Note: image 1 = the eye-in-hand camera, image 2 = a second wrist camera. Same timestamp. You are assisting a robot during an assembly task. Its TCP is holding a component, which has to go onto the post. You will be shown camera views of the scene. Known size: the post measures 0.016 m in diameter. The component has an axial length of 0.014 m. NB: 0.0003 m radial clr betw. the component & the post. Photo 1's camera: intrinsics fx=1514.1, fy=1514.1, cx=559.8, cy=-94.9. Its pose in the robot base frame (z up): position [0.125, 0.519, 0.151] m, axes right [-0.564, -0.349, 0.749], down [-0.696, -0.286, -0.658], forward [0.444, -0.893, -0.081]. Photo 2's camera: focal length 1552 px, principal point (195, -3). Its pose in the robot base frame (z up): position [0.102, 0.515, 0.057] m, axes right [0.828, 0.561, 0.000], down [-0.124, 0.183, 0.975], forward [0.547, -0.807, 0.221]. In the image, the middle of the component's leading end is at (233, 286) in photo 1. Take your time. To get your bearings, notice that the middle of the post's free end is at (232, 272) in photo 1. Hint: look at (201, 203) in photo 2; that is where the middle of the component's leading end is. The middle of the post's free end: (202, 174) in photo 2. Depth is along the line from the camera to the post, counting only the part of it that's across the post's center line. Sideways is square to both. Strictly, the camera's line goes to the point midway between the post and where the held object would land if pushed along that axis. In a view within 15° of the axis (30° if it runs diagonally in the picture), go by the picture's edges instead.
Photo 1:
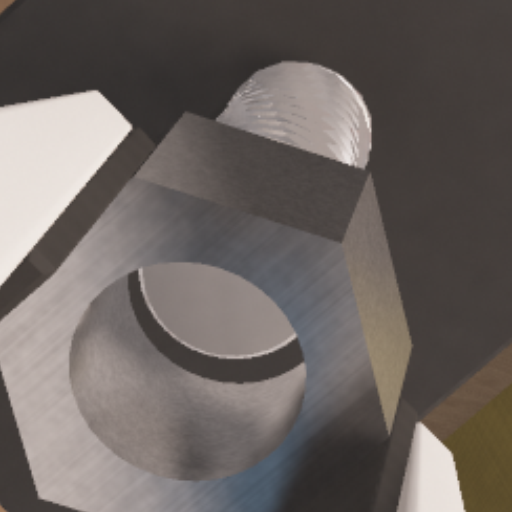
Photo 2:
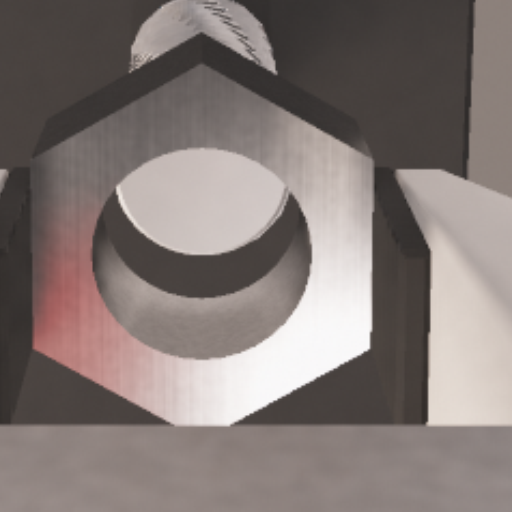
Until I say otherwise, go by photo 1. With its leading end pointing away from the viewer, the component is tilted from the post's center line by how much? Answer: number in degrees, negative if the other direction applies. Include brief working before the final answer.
Leading end at (233, 286)
10 mm back along its center line: (200, 348)
If it were straight, that would be at (207, 342)
The difference has a component of 8.1 px away from the viewer
At about 13.12 px/mm, that's 8.1 / 13.12 = 0.6 mm
Its tail end leans asin(0.6 / 10) = 3° that way, so its leading end points toward the viewer
Final answer: -3

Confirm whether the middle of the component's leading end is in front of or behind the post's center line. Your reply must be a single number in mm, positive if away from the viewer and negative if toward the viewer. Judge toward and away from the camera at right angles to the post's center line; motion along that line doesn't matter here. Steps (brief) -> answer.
Photo 1: leading end at (233, 286), post at (232, 272)
Photo 2: leading end at (201, 203), post at (202, 174)
Let g be the gap along the axis, d the offset away from photo 1's camera, and s the offset to the right in photo 1
s ≈ 0.5 mm
In photo 1 it looks 0.9 mm out along the axis: 0.42 g + 0.91 d = 0.9
In photo 2 it looks 2.5 mm out along the axis: 0.33 g - 0.87 d + 0.37 s = 2.5
Solving: g = 4.3 mm, d = -1.0 mm
Final answer: -1.0

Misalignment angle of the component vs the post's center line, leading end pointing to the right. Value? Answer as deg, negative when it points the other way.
+2

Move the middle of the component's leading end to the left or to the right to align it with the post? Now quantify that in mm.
Left, 0.5 mm
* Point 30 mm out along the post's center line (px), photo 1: (143, 464)
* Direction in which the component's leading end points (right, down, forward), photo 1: [0.02, -0.20, 0.98]
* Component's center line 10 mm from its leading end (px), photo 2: (201, 240)
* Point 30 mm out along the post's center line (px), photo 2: (202, 320)
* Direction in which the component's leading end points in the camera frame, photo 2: [0.00, -0.15, 0.99]
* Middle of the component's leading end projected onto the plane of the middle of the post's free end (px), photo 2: (201, 186)
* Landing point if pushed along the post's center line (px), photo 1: (243, 264)

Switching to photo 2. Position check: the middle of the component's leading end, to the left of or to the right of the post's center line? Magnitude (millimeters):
Left, 0.1 mm
